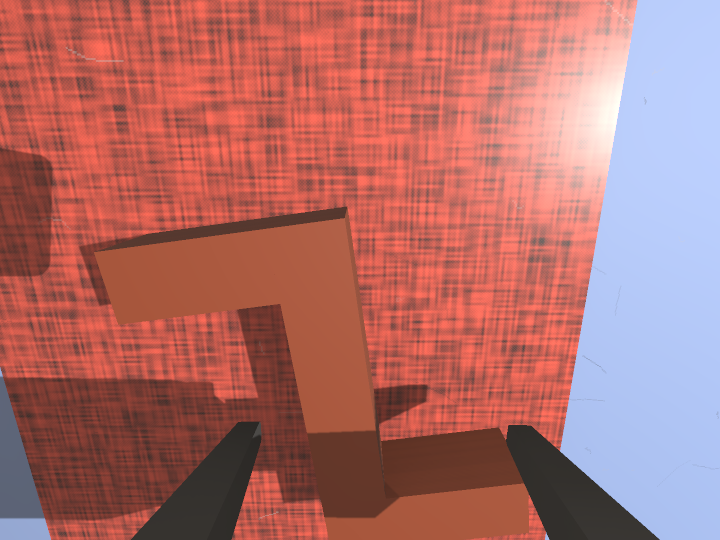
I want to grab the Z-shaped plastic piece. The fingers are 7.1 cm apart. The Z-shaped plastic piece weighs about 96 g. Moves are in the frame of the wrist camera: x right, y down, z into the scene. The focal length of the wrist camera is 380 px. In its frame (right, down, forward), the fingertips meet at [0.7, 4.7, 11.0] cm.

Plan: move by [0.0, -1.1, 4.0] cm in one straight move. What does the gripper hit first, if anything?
The table
